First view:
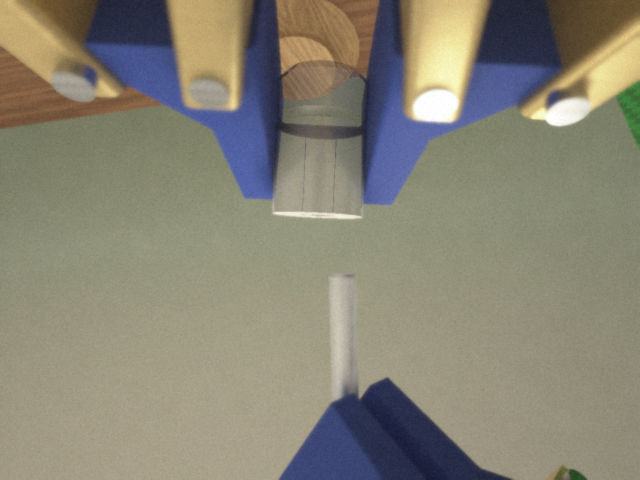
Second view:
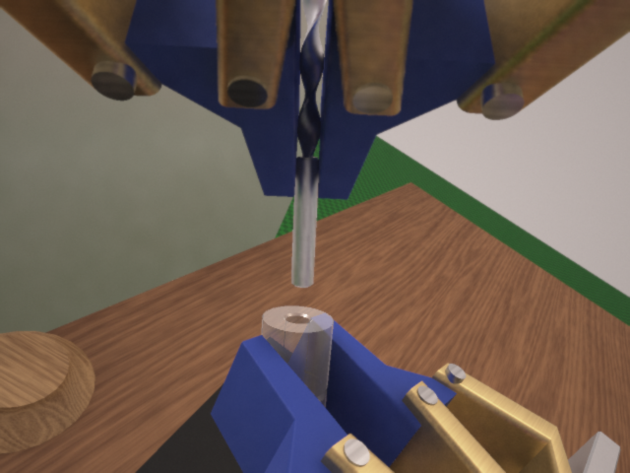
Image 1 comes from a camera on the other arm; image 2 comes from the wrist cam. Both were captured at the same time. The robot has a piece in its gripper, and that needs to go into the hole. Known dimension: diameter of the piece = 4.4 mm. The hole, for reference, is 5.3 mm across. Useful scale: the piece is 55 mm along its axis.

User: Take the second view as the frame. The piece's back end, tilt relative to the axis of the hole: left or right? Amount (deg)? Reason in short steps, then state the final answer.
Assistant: Leading end at [302, 284]
50 mm back along its center line: [314, 5]
If it were straight, that would be at [323, 11]
The difference has a component of 10.0 px left
At about 5.8 px/mm, that's 10.0 / 5.8 = 1.7 mm
Its back end leans asin(1.7 / 50) = 2° that way, so its leading end points right
Answer: left, 2°
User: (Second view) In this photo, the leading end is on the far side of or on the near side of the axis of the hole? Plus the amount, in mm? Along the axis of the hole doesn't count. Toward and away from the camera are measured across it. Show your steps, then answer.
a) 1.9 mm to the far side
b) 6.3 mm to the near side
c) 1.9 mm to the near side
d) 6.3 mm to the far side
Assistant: The second view: leading end at [302, 284], hole at [298, 318]
The first view: leading end at [342, 273], hole at [317, 215]
Let g be the gap along the axis, d the offset away from the second view's camera, and s the offset to the right in the second view
s ≈ 0.3 mm
In the second view it looks 6.6 mm out along the axis: 0.93 g + 0.36 d = 6.6
In the first view it looks 4.5 mm across the axis (right is positive): -0.75 d - 0.66 s = 4.5
Solving: g = 9.5 mm, d = -6.3 mm
Answer: b
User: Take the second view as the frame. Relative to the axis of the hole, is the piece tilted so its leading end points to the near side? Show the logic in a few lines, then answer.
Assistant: If it were straight, the piece would be seen about 73° from end-on
It's seen about 70° from end-on
Its back end leans 73 - 70 = 3° to the near side, so its leading end points to the far side
Answer: no
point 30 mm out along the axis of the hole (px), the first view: [309, 390]
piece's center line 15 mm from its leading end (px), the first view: [344, 367]
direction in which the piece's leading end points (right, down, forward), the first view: [-0.02, -1.00, 0.00]
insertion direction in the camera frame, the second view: [-0.08, 0.98, 0.18]
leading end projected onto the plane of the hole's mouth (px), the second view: [298, 329]
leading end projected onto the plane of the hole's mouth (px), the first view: [345, 215]
